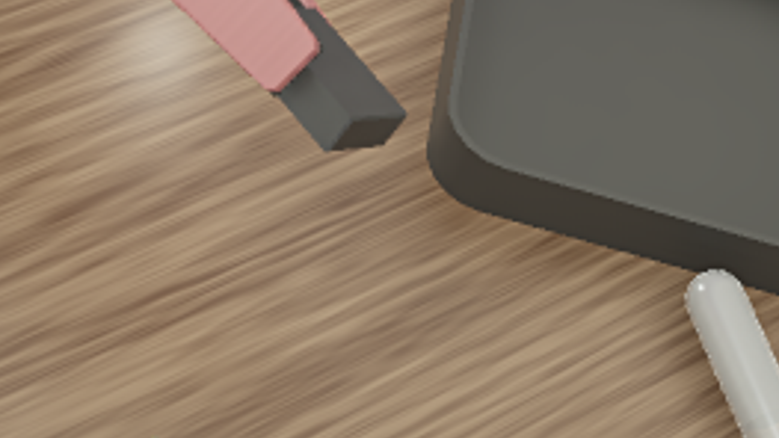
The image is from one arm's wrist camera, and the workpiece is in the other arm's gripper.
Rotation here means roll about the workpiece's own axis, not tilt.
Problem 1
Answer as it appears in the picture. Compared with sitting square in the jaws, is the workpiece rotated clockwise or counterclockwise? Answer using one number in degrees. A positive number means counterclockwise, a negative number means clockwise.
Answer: 19
